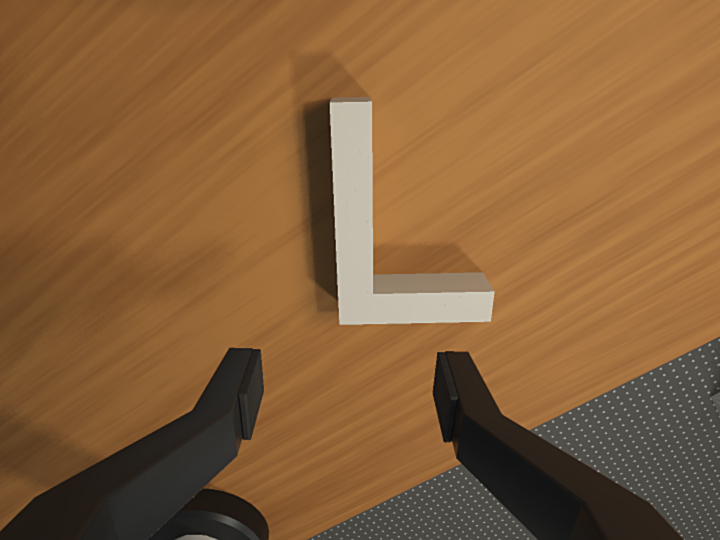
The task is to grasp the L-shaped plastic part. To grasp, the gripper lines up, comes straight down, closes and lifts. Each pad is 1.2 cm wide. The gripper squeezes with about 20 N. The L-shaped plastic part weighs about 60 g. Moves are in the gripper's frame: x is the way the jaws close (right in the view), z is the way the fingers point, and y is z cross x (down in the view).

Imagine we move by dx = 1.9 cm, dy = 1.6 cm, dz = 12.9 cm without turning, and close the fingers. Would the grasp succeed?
No.
